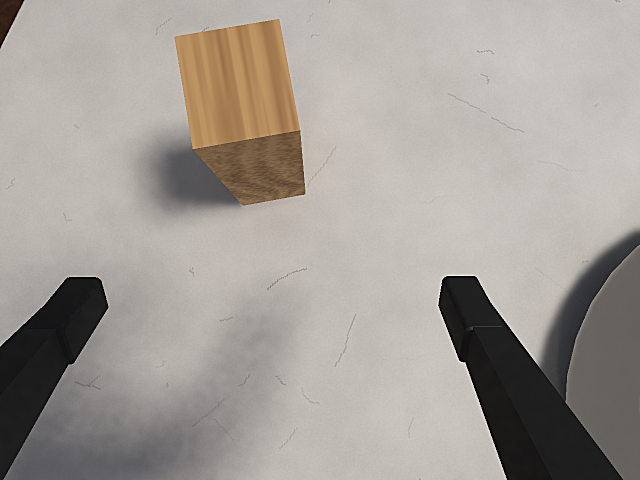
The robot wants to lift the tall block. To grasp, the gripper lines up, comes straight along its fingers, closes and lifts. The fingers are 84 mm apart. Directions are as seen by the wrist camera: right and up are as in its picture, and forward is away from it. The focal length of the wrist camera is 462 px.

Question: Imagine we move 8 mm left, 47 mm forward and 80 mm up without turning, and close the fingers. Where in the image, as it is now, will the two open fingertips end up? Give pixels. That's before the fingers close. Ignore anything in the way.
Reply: [143, 49] and [382, 50]

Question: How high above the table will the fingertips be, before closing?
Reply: 95 mm

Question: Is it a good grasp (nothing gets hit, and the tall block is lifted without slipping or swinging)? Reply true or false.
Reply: true
